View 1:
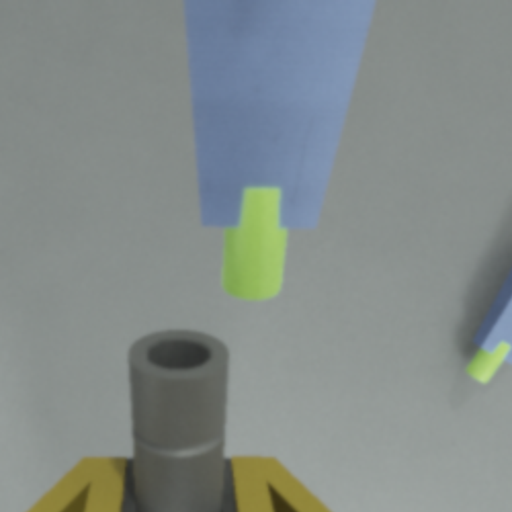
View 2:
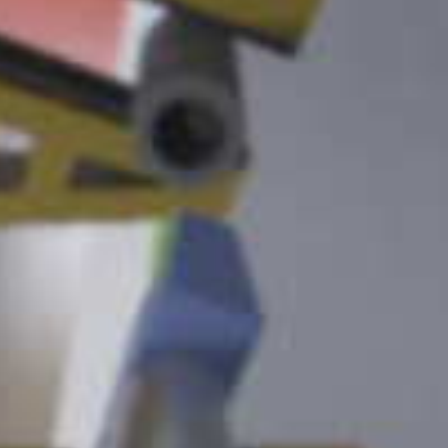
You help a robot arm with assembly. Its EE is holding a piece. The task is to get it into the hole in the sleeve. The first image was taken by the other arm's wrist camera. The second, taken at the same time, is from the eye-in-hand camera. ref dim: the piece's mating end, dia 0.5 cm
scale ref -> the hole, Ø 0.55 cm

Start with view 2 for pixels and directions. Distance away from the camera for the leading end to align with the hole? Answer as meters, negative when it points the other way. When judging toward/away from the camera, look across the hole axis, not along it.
-0.0067
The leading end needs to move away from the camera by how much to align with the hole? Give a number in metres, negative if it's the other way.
-0.0067
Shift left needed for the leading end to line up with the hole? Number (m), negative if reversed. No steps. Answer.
-0.0001
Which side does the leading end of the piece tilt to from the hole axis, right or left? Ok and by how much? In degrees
1.6 degrees right
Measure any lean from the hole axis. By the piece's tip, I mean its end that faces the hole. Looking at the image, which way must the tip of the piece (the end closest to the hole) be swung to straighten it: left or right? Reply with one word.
left
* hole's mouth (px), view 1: [178, 353]
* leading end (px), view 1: [250, 287]
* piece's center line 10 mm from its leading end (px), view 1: [261, 164]
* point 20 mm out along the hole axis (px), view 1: [177, 95]
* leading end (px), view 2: [187, 242]
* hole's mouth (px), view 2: [188, 134]
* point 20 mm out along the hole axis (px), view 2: [188, 226]
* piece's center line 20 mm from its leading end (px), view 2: [177, 355]
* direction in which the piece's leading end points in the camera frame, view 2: [0.02, -0.49, 0.87]
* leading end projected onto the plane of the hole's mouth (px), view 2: [187, 219]
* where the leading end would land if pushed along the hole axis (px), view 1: [247, 340]
